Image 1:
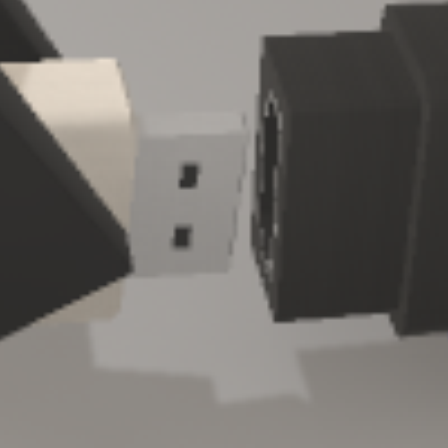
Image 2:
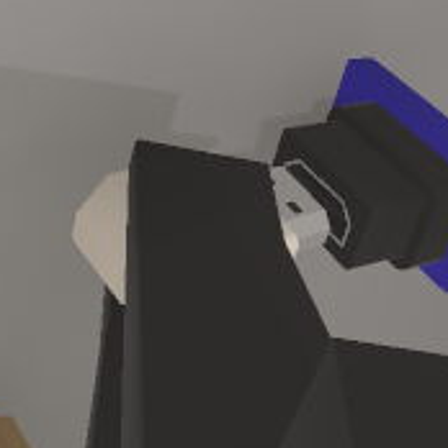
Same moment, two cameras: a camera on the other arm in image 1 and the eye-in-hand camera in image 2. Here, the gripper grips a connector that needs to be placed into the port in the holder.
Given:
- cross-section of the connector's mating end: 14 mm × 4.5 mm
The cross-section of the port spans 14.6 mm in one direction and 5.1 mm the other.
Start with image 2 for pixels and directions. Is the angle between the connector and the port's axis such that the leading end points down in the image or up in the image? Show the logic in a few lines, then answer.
Leading end at (299, 198)
30 mm back along its center line: (116, 251)
If it were straight, that would be at (111, 236)
The difference has a component of 15.7 px down in the image
At about 8.03 px/mm, that's 15.7 / 8.03 = 2.0 mm
Its tail end leans asin(2.0 / 30) = 4° that way, so its leading end points up in the image
So: Up
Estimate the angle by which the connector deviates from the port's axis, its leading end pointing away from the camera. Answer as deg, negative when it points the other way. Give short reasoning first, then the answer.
Leading end at (299, 198)
30 mm back along its center line: (116, 251)
If it were straight, that would be at (111, 236)
The difference has a component of 1.8 px towards the camera
At about 3.74 px/mm, that's 1.8 / 3.74 = 0.5 mm
Its tail end leans asin(0.5 / 30) = 1° that way, so its leading end points away from the camera
So: 1
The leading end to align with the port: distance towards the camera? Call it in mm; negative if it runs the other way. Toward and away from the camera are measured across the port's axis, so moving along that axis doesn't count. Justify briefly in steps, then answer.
Image 2: leading end at (299, 198), port at (315, 197)
Image 1: leading end at (234, 185), port at (268, 181)
Let g be the gap along the axis, d the offset away from image 2's camera, and s the offset downward in image 2
s ≈ -0.2 mm
In image 2 it looks 2.2 mm out along the axis: 0.78 g + 0.63 d = 2.2
In image 1 it looks 0.1 mm across the axis (down is positive): 0.99 d - 0.12 s = 0.1
Solving: g = 2.8 mm, d = 0.1 mm
So: 0.1
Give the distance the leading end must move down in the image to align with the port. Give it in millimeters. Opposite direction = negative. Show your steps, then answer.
Leading end at (299, 198), port at (315, 197)
Gap along the axis ≈ 2.7 mm
Pushed straight in, it lands at (314, 195)
Its miss has a component of 1.7 px up in the image
Scale that way ≈ 7.08 px/mm
Offset = 1.7 / 7.08 = 0.2 mm
So: 0.2
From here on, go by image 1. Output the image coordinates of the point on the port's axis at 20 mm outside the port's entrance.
(12, 201)
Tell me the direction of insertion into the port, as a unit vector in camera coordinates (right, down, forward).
[0.96, -0.10, 0.26]
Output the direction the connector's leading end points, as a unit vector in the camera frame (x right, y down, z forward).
[0.94, -0.08, 0.32]
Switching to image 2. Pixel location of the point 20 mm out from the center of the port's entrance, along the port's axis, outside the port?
(197, 221)
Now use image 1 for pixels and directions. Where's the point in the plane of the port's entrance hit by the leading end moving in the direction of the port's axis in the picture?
(268, 183)
